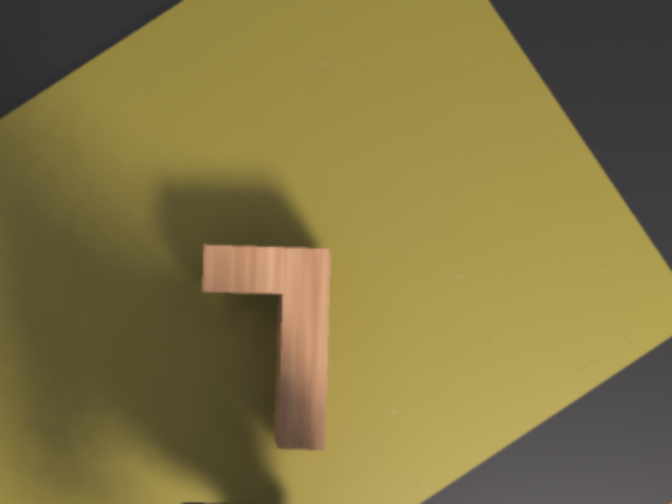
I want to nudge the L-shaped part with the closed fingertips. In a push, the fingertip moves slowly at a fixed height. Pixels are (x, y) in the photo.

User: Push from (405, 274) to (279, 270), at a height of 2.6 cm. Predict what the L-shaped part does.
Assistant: It slides, and turns counterclockwise by about 30° (seen from above).
